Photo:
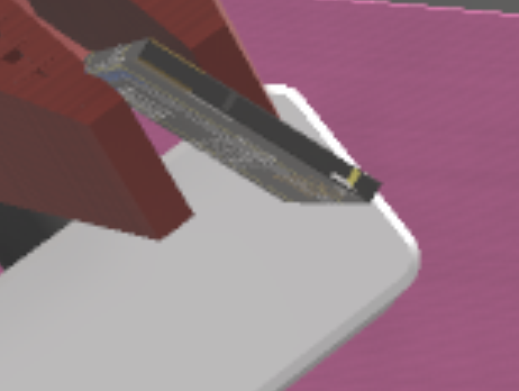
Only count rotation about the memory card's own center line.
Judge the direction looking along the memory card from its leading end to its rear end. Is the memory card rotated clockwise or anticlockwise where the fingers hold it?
Anticlockwise
